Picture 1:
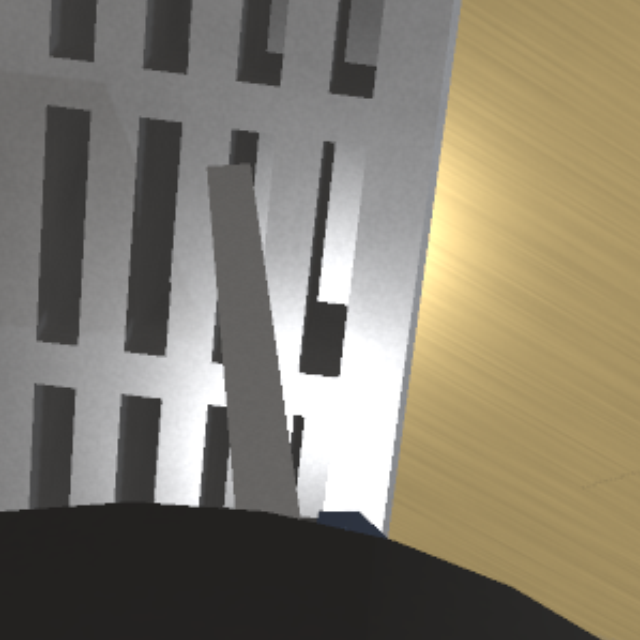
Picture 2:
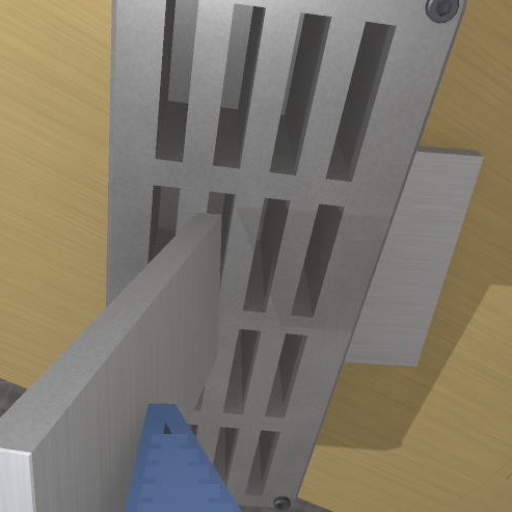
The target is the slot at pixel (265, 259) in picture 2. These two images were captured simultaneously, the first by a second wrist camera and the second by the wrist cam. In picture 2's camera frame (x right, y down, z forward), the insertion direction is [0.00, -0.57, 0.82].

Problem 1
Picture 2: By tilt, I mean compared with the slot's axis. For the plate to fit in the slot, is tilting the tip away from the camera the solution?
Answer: No
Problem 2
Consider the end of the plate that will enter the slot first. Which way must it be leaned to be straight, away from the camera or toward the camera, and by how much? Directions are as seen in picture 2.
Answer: Toward the camera, 18°
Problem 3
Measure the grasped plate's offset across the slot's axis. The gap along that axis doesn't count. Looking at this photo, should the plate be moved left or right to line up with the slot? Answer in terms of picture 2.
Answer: It should be moved right.
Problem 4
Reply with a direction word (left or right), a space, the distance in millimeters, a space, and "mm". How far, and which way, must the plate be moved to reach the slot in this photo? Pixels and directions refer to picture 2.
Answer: right 14 mm
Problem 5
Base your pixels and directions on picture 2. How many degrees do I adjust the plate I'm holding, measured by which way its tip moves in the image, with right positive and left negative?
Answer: -10°
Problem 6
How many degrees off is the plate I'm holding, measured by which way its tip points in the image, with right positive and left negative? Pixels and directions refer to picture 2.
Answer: 10°
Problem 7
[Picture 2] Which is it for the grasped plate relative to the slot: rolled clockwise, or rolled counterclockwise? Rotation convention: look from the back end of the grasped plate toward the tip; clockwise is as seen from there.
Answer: counterclockwise
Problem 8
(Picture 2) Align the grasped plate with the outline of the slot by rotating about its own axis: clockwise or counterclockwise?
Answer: clockwise
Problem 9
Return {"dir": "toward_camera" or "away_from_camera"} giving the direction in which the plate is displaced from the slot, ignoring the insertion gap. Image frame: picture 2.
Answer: {"dir": "toward_camera"}
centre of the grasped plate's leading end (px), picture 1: [236, 276]
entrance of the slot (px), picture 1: [152, 240]
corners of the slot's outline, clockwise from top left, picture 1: [139, 116], [183, 122], [165, 356], [124, 351]
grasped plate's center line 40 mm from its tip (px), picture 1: [258, 480]
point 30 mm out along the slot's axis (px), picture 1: [100, 305]
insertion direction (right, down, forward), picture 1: [0.00, -0.28, 0.96]
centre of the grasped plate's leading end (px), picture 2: [208, 285]
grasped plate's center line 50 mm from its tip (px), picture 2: [138, 400]
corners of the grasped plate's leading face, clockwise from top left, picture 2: [197, 212], [222, 214], [218, 354], [195, 351]
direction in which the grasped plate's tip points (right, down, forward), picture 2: [0.19, -0.28, 0.94]
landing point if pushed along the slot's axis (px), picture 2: [209, 254]
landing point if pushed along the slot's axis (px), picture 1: [249, 250]
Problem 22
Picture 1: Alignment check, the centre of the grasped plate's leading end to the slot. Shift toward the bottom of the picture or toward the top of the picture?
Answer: up
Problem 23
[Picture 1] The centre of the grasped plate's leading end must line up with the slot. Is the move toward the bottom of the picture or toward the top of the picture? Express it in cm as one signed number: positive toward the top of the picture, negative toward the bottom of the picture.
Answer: 0.2
